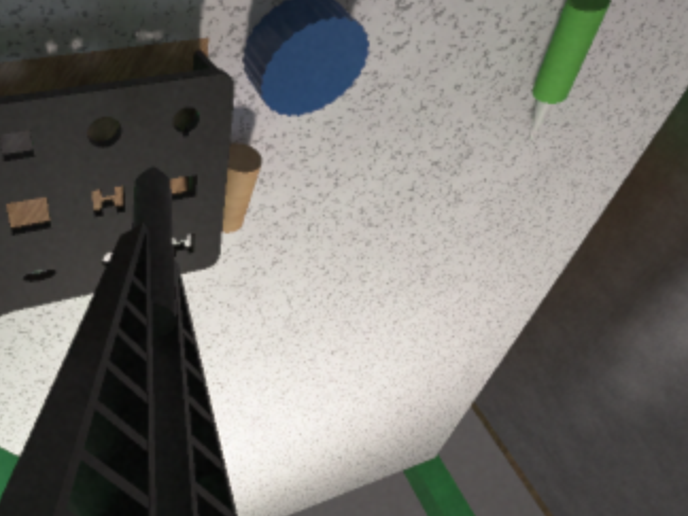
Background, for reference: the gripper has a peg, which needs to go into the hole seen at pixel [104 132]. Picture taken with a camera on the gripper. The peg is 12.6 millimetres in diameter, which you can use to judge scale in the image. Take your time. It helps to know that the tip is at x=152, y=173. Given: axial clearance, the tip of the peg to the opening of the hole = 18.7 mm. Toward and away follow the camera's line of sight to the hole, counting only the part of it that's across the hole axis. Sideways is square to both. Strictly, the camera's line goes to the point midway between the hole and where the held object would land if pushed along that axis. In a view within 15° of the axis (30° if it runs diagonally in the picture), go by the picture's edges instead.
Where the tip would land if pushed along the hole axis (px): x=138, y=147
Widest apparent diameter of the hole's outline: 36 px
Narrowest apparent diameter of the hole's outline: 30 px
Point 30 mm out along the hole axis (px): x=125, y=177
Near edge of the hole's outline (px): x=97, y=118

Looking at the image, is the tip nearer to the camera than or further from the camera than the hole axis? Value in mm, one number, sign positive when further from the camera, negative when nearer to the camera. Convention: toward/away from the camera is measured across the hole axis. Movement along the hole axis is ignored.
+12

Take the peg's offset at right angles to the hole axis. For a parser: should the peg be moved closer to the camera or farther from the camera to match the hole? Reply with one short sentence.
It should be moved closer to the camera.
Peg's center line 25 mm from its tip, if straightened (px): x=175, y=215

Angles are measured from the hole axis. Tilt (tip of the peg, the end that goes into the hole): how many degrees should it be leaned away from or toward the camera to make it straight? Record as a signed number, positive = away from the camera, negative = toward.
-7°

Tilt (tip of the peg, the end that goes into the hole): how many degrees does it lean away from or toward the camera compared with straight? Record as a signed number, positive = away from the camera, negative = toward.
7°

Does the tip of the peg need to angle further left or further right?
Further left

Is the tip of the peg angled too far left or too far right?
Too far right
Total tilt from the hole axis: 17°
